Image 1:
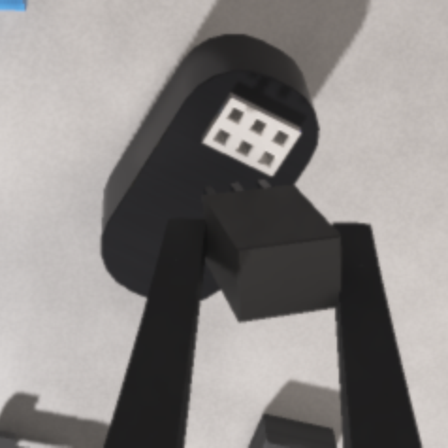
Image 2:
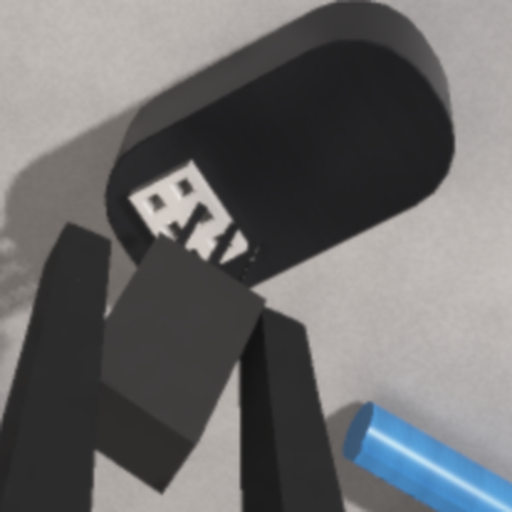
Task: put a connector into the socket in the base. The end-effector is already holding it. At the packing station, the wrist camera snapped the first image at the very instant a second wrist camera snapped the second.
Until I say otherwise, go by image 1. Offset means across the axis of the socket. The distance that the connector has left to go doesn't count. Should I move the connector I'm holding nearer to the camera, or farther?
I should move it nearer.

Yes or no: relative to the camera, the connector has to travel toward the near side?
Yes

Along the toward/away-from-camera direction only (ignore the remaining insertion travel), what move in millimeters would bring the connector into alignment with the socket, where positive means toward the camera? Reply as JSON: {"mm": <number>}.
{"mm": 5.8}

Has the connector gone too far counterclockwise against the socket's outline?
Yes

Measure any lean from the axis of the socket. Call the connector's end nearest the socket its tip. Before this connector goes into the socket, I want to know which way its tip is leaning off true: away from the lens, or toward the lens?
Away from the lens

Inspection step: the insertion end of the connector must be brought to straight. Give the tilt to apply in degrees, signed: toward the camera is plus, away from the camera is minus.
13°

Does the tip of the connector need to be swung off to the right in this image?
Yes.

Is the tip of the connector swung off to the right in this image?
No.

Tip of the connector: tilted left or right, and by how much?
Left by 11°

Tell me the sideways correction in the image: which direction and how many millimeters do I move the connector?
Right, 5.2 mm
